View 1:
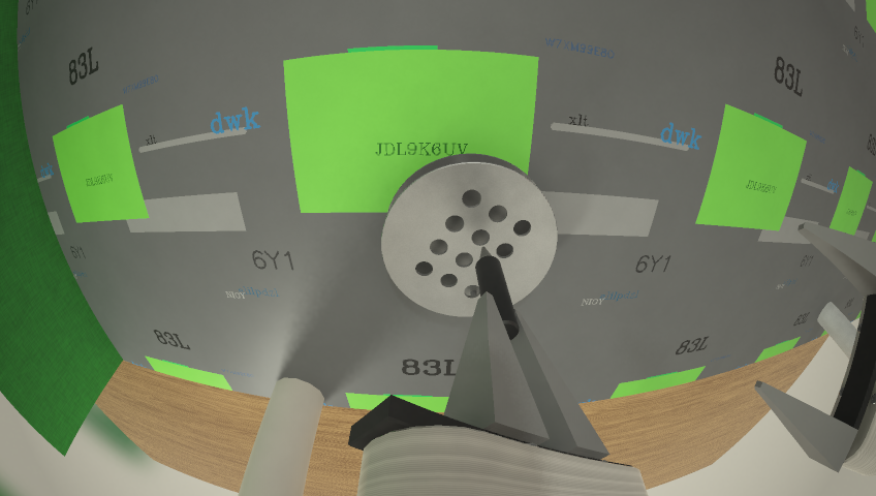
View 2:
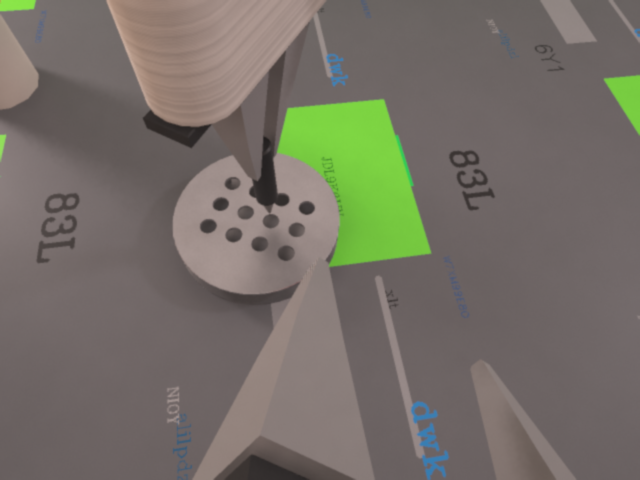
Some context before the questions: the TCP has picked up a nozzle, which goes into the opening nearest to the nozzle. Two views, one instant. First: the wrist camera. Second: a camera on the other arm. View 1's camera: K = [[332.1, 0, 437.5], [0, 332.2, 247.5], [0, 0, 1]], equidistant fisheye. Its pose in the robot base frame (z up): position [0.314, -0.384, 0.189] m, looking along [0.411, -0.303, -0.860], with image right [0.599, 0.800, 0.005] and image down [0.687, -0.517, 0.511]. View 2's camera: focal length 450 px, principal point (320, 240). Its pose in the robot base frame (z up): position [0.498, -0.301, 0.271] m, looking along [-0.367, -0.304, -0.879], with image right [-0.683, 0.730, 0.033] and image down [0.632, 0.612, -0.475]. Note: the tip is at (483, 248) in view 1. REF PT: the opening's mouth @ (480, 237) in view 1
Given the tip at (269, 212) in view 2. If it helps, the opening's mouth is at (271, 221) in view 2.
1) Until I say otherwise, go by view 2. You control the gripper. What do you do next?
It's lined up and straight, so push it straight in.
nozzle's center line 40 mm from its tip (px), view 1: (494, 294)
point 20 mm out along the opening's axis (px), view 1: (484, 255)
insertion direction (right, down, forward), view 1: [0.00, -0.51, 0.86]
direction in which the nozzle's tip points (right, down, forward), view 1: [-0.02, -0.53, 0.85]
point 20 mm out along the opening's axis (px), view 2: (268, 204)
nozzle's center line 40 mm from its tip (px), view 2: (263, 174)
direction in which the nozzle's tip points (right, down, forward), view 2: [-0.01, 0.46, 0.89]
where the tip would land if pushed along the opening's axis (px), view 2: (270, 221)
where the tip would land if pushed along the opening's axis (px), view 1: (481, 237)
